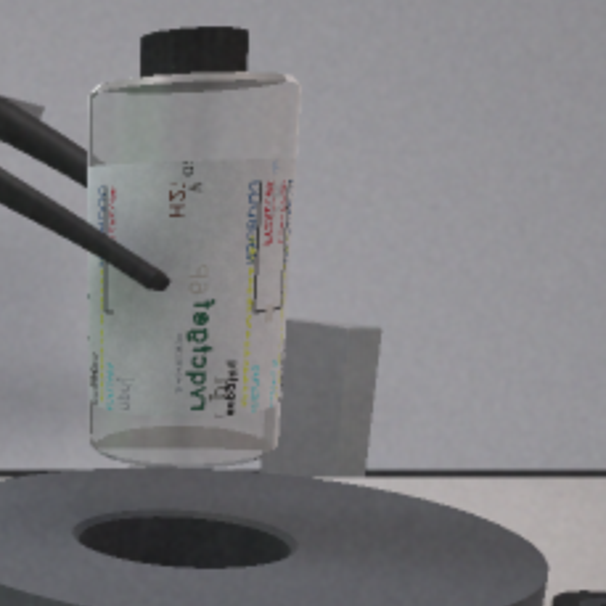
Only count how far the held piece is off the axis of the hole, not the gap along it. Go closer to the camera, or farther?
Closer.
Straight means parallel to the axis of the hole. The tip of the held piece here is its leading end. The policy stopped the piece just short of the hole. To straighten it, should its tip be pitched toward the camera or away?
Its tip should be pitched toward the camera.
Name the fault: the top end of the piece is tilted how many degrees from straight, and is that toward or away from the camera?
5 degrees toward the camera
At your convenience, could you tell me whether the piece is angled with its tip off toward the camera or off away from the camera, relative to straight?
Away
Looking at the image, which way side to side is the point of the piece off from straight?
Right
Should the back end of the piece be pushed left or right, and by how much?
Right, 2°
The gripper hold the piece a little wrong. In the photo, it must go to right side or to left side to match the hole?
Right side
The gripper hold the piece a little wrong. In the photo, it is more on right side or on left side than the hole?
Left side
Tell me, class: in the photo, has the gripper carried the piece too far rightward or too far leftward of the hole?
It has carried it too far leftward.
